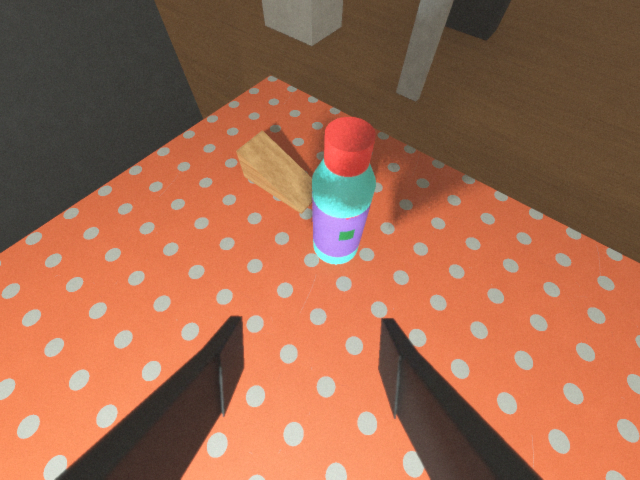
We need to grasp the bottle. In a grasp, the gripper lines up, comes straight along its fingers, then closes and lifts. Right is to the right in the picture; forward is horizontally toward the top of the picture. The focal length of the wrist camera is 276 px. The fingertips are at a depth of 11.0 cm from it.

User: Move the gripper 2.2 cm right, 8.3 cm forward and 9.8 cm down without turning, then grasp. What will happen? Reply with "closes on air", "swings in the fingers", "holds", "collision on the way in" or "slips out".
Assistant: slips out

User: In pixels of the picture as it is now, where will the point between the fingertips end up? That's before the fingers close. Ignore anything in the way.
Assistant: [341, 258]

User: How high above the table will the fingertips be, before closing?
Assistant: 2.0 cm

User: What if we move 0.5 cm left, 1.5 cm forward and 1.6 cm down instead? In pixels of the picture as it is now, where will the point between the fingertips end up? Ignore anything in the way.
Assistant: [302, 315]

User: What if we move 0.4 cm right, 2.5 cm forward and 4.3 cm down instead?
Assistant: [321, 309]

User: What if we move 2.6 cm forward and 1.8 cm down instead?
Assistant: [312, 293]

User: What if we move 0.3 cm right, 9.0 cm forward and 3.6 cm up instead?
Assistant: [321, 115]

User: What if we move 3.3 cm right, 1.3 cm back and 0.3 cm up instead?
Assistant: [399, 378]

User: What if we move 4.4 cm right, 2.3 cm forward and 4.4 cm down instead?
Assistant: [388, 313]
